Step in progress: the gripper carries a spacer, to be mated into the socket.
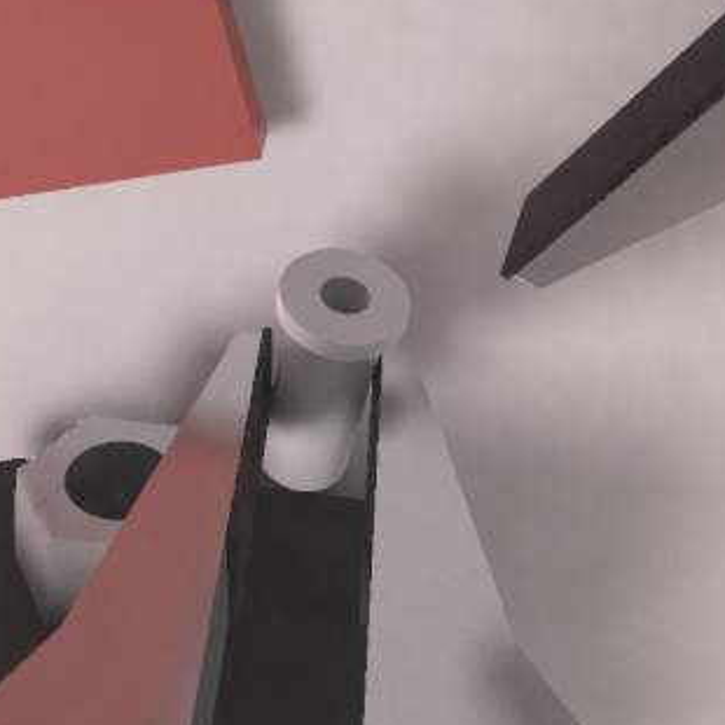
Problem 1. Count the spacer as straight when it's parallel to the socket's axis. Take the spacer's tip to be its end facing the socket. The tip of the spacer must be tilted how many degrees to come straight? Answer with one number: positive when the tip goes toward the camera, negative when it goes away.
+7°
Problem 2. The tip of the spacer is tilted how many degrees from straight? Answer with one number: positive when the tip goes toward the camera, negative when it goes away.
-7°
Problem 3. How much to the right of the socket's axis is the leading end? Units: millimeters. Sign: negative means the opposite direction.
+16.9
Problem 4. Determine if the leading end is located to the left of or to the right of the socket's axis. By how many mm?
16.9 mm right
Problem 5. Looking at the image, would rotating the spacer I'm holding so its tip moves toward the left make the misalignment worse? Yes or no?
Yes
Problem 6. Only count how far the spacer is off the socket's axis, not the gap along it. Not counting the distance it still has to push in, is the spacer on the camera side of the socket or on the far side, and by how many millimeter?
On the far side, 4.1 mm.
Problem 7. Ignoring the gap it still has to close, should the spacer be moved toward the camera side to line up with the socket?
Yes
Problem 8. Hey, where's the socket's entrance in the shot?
(120, 479)
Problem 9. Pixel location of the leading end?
(303, 453)
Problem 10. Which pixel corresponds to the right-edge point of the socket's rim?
(176, 483)
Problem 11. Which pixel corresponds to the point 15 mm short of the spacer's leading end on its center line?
(331, 347)
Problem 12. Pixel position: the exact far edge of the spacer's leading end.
(304, 418)
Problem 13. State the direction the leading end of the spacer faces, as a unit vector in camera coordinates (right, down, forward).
[-0.21, 0.78, 0.59]
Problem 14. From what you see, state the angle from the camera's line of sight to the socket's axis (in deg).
46
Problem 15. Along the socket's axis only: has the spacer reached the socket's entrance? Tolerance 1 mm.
yes
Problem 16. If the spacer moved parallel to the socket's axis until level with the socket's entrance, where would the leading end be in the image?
(302, 460)
